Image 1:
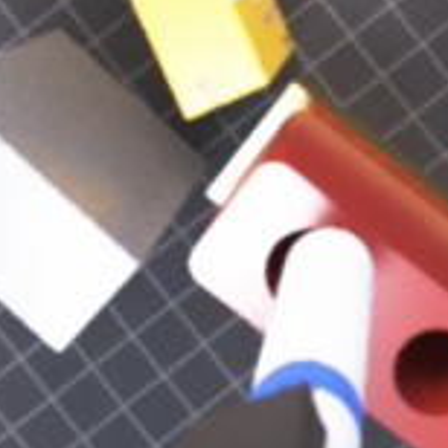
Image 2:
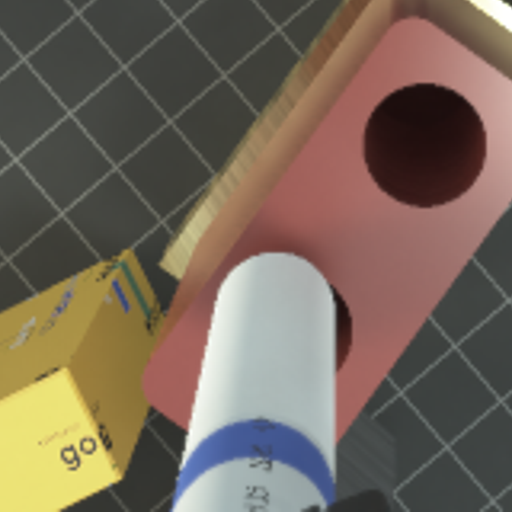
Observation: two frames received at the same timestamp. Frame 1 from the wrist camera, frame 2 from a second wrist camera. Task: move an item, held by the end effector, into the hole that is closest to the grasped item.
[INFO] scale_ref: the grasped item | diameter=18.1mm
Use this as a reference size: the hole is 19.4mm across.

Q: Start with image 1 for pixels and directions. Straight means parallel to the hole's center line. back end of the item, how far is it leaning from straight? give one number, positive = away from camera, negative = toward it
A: +3°
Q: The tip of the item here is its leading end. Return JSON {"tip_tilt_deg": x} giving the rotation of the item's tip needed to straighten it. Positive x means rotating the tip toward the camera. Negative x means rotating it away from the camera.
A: {"tip_tilt_deg": -3}
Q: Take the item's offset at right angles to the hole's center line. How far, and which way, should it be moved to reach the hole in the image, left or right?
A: 4.6 mm left
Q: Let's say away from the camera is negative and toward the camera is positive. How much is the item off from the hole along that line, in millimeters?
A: +2.9 mm
